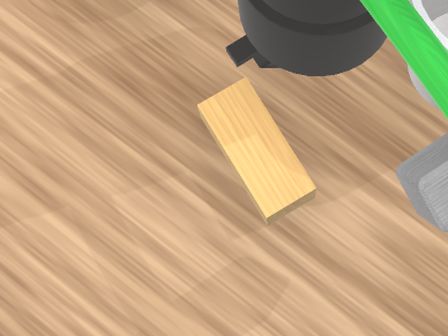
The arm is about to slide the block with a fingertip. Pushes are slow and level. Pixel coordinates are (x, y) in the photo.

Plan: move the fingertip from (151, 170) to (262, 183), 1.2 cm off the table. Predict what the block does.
It slides, and turns counterclockwise by about 20° (seen from above).
